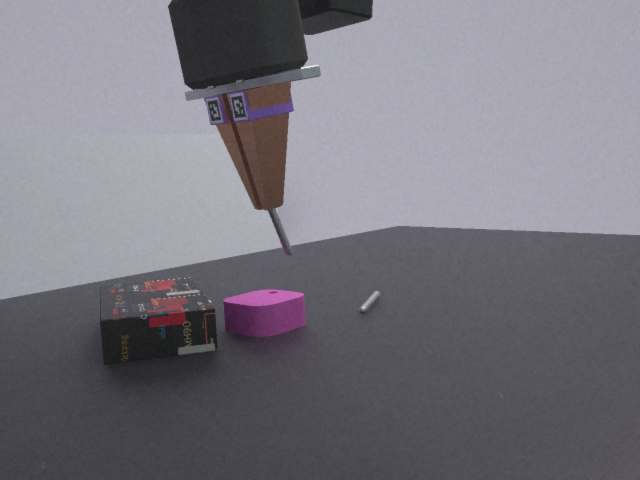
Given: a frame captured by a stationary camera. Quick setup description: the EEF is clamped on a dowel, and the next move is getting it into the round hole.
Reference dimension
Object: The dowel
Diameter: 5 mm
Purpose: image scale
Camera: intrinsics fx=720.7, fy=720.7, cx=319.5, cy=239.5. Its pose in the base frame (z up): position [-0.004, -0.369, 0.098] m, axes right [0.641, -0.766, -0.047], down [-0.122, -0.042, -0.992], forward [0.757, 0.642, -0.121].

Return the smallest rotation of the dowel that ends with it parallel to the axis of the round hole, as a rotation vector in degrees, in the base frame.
[7, 19, 0]
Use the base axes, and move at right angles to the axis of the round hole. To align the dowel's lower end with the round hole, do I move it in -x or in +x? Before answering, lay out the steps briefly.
Move right ≈ -12.3 mm, along [0.69, -0.73, 0.00]
Move away from the camera ≈ 15.4 mm, along [0.73, 0.69, 0.00]
x: -12.3 × 0.69 + 15.4 × 0.73 = 2.8 mm
Answer: +x
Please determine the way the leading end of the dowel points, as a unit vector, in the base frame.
[0.33, -0.13, -0.94]
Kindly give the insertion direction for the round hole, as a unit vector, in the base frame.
[0.00, 0.00, -1.00]
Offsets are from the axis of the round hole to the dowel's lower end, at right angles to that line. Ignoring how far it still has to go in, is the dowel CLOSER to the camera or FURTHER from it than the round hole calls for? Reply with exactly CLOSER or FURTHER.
CLOSER
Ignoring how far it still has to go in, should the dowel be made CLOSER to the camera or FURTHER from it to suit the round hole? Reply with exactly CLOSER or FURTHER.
FURTHER
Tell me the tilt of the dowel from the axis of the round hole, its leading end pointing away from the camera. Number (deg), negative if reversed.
9
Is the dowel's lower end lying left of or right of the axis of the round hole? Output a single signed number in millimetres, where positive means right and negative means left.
12.3
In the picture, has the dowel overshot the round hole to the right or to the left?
It has overshot to the right.
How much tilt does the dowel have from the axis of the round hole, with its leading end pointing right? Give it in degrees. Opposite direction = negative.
18
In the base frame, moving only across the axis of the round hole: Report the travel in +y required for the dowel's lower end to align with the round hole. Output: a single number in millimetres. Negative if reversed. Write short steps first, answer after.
Move right ≈ -12.3 mm, along [0.69, -0.73, 0.00]
Move away from the camera ≈ 15.4 mm, along [0.73, 0.69, 0.00]
y: -12.3 × -0.73 + 15.4 × 0.69 = 19.6 mm
Answer: 19.6
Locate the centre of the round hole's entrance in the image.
[273, 292]
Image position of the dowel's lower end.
[290, 255]
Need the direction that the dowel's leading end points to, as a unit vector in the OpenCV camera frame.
[0.35, 0.89, 0.28]
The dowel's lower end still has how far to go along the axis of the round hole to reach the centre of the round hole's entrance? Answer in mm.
25.9 mm
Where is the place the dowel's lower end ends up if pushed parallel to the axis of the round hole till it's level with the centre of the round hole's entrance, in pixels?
[292, 295]
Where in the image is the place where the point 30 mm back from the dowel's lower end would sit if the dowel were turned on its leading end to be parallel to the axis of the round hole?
[287, 208]
